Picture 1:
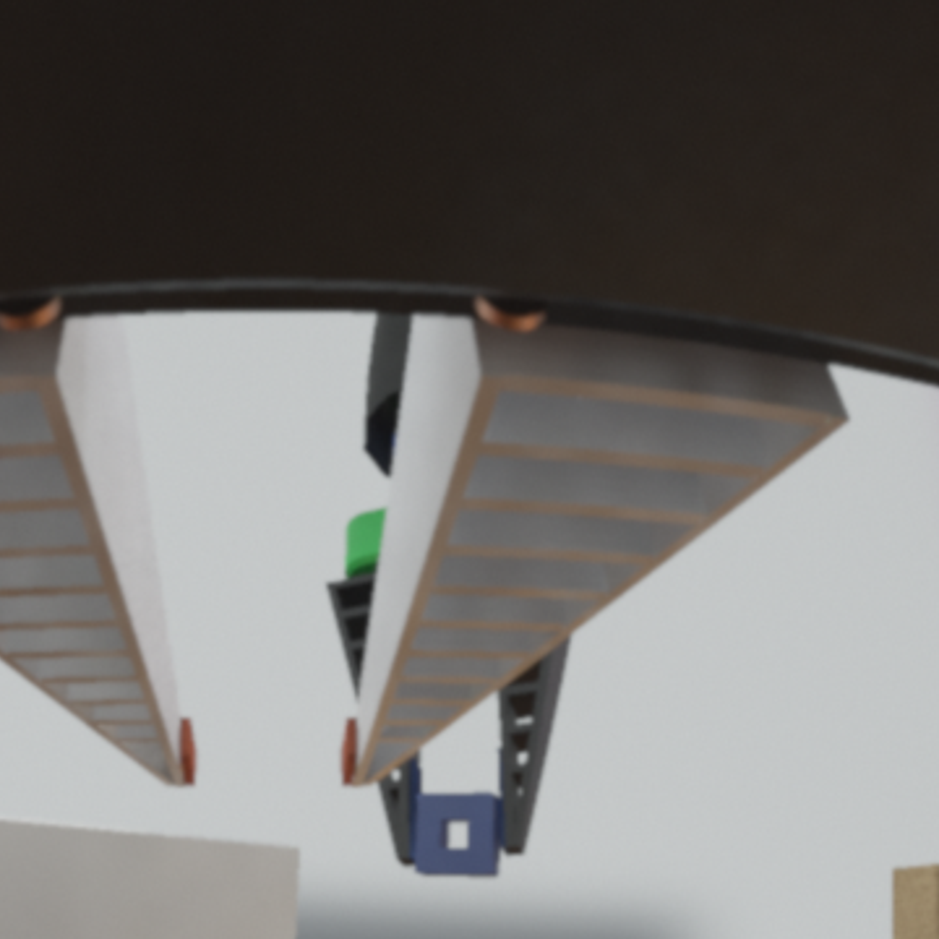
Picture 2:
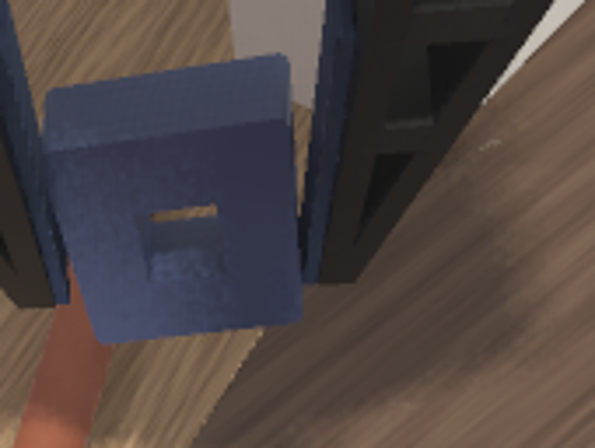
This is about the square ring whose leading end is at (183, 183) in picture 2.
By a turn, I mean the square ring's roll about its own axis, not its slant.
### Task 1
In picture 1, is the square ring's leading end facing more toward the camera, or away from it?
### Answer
Toward

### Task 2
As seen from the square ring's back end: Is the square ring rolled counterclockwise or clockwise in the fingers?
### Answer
Counterclockwise

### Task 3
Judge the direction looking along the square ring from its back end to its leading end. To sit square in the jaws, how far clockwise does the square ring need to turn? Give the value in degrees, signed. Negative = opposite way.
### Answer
7

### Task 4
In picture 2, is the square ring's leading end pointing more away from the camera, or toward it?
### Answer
Away

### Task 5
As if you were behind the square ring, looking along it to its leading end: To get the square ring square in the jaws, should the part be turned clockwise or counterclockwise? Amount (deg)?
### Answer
7° clockwise
